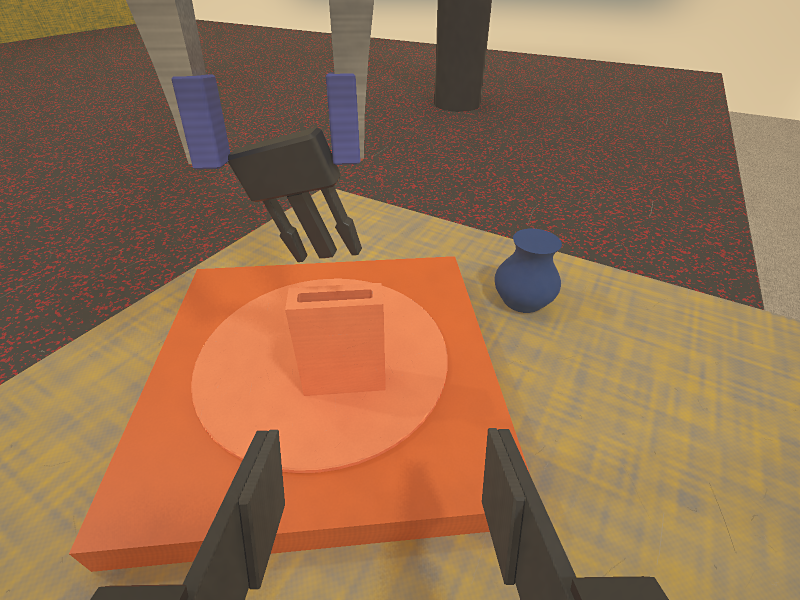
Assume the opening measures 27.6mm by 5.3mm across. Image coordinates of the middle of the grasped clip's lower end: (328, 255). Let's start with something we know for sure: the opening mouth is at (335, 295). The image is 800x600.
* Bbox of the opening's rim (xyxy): [296, 289, 372, 302]
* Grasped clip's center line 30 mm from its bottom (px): (286, 172)
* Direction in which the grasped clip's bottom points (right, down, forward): [0.31, 0.74, 0.60]
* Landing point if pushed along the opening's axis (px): (334, 303)
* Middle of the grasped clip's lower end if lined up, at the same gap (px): (329, 248)
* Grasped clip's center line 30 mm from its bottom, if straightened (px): (318, 167)
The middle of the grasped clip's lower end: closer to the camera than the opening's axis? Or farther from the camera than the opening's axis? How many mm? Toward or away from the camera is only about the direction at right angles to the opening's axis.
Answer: Closer, 4.1 mm
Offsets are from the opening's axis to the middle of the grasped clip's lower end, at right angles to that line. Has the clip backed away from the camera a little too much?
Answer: No
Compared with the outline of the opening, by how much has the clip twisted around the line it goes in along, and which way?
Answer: Clockwise, 21°.
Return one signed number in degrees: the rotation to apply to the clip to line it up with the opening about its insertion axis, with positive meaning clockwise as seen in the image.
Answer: -21
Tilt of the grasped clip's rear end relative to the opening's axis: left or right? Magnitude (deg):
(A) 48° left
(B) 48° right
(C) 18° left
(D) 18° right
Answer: C
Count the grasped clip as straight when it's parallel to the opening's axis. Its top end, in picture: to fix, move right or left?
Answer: right
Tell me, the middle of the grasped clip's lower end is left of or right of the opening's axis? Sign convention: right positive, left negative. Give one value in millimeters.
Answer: -0.5
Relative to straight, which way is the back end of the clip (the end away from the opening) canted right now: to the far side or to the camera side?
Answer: Far side
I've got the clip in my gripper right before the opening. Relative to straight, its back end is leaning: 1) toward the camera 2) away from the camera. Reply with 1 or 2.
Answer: 2
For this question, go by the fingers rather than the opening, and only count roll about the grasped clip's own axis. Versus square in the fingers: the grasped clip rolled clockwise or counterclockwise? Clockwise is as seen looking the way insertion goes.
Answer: Clockwise
